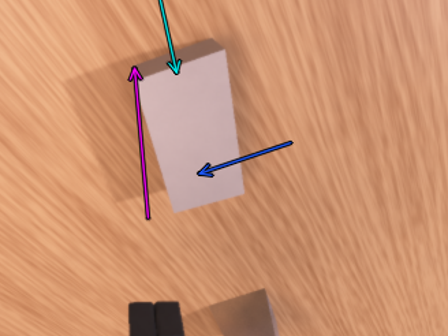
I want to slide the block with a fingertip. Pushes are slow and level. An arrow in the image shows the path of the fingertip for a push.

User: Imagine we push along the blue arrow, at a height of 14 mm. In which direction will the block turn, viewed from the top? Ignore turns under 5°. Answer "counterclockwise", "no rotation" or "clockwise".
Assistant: clockwise

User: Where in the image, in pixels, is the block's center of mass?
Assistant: (191, 133)

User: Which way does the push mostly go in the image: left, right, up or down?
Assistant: left

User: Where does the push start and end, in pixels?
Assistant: From (290, 142) to (199, 173)
